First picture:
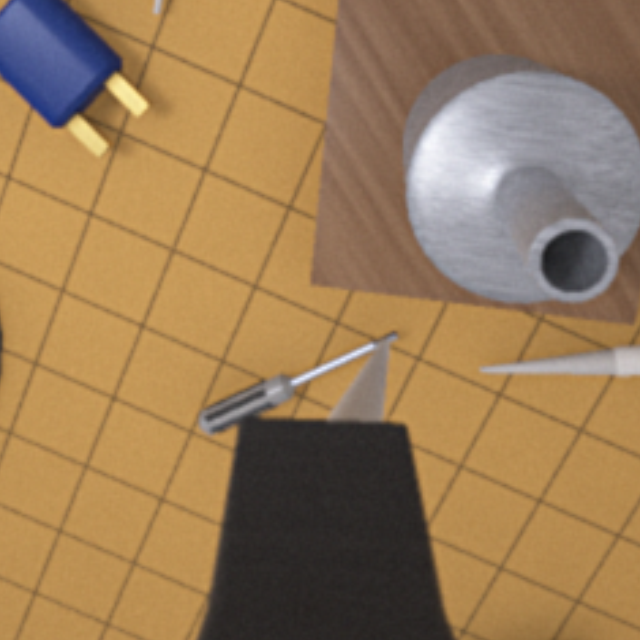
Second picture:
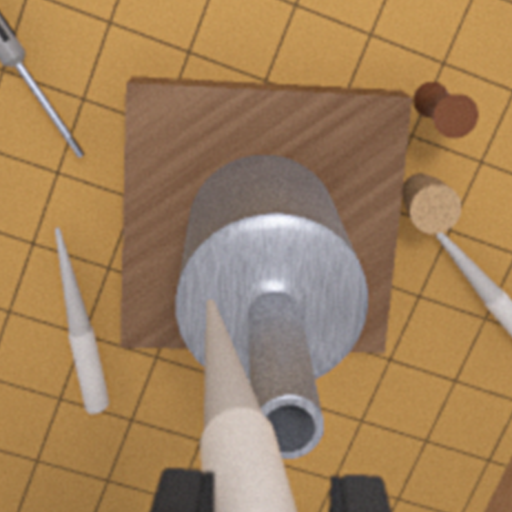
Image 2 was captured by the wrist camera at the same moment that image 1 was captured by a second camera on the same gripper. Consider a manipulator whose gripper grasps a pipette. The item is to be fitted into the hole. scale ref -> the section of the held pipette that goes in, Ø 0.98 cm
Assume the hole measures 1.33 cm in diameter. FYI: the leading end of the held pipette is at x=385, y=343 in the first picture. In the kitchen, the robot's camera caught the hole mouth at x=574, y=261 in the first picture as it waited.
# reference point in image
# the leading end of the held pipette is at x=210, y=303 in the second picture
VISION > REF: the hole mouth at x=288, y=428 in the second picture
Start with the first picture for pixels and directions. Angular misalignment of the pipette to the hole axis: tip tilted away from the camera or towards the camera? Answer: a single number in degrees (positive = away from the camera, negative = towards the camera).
8
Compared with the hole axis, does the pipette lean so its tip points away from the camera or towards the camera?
Away
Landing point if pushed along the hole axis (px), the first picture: x=385, y=334
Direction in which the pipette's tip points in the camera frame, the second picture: [-0.17, -0.08, 0.98]
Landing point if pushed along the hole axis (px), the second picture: x=210, y=293
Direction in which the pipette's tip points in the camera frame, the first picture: [0.20, -0.11, 0.97]
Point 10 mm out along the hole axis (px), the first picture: x=586, y=279
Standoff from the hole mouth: 4.4 mm
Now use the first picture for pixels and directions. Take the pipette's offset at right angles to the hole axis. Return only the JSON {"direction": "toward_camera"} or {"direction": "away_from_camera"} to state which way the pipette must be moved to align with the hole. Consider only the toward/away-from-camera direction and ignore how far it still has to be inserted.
{"direction": "toward_camera"}
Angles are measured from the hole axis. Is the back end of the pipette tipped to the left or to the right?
left
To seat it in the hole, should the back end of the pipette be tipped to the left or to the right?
right
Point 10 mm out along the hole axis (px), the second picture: x=292, y=459
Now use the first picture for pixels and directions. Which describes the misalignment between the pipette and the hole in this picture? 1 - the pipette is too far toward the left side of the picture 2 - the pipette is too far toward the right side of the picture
1
